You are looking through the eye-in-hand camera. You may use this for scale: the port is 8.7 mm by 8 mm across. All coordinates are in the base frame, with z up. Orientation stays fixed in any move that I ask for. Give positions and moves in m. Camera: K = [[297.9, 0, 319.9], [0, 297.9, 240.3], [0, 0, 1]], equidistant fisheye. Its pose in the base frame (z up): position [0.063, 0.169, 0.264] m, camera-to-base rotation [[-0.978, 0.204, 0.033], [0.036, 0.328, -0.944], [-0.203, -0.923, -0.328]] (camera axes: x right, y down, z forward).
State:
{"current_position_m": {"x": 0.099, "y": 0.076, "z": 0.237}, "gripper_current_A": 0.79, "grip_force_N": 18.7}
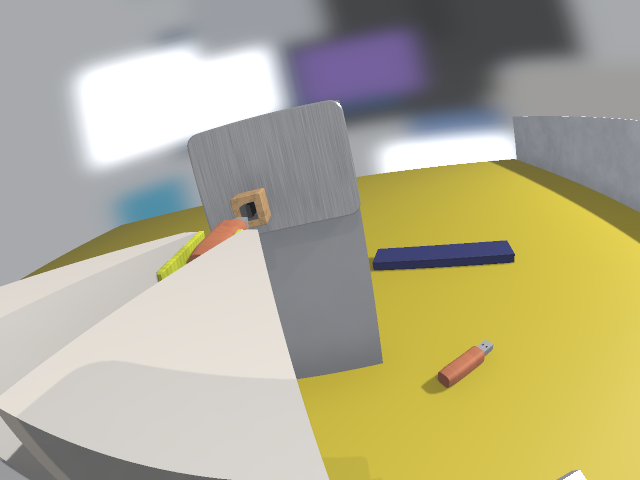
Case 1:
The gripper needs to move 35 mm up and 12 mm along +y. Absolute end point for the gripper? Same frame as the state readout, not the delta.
{"x": 0.099, "y": 0.088, "z": 0.272}

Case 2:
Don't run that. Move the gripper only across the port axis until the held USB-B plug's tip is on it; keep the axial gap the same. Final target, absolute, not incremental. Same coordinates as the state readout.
{"x": 0.098, "y": 0.076, "z": 0.239}

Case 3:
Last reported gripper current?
0.79 A
